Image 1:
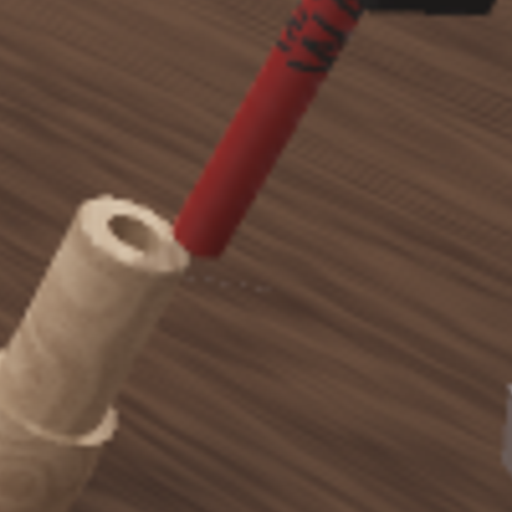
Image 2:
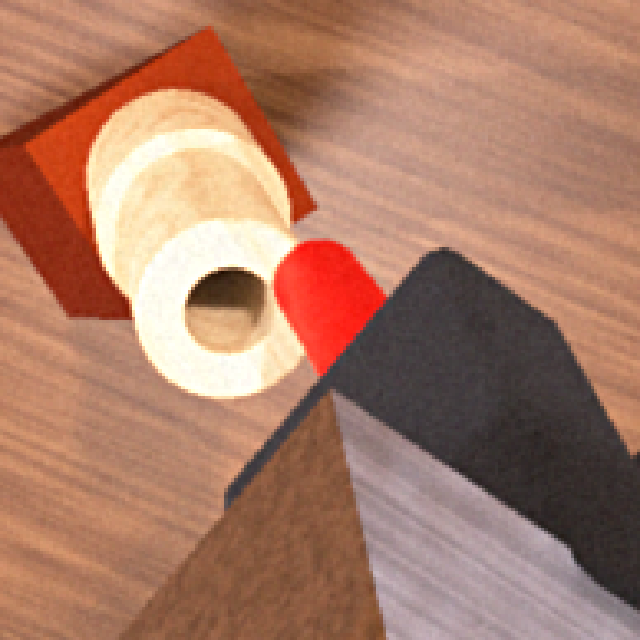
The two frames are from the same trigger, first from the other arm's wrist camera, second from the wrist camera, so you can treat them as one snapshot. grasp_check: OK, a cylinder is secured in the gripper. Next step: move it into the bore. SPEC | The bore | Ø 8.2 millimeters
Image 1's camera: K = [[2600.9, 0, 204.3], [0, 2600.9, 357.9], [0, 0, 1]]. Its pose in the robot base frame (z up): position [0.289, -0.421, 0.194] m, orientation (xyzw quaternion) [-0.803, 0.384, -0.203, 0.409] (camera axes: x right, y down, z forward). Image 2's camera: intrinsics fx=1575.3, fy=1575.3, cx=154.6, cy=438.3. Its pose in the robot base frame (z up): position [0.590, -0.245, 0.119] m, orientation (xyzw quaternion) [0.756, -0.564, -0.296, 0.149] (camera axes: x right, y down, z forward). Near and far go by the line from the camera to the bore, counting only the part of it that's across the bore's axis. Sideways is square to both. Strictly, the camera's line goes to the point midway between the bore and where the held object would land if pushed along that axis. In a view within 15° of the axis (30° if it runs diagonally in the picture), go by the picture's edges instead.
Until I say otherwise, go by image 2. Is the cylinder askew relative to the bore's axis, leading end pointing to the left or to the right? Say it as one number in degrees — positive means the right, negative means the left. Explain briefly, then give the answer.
Leading end at [315, 280]
10 mm back along its center line: [340, 316]
If it were straight, that would be at [338, 316]
The difference has a component of 2.3 px to the right
At about 12.61 px/mm, that's 2.3 / 12.61 = 0.2 mm
Its back end leans asin(0.2 / 10) = 1° that way, so its leading end points to the left
Answer: -1
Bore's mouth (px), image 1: [135, 233]
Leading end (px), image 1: [195, 243]
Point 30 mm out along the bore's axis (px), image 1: [232, 51]
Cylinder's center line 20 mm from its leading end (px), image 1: [263, 126]
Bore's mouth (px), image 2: [229, 311]
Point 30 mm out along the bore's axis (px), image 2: [284, 441]
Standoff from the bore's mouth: 2.1 mm
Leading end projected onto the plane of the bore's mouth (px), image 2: [311, 273]
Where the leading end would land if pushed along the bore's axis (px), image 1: [188, 255]
